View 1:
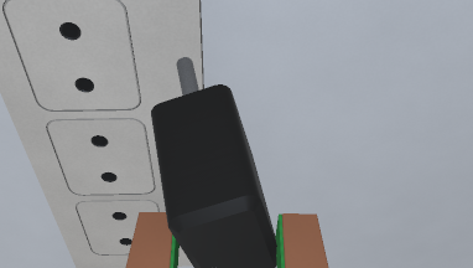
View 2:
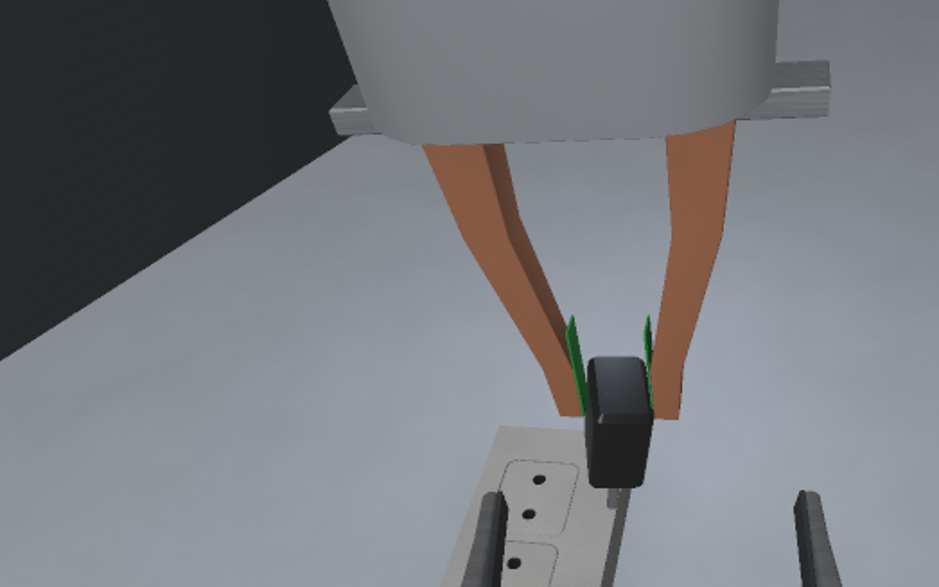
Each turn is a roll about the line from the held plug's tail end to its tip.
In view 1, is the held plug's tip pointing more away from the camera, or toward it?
Away

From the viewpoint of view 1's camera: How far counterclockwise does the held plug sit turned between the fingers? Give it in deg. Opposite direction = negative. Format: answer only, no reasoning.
14

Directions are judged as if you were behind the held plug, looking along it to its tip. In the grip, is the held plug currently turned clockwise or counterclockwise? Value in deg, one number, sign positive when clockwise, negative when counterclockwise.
-14

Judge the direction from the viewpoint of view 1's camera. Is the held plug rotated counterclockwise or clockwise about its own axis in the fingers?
Counterclockwise

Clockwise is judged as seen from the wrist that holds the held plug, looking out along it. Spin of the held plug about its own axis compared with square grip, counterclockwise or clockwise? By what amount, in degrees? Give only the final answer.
14° counterclockwise
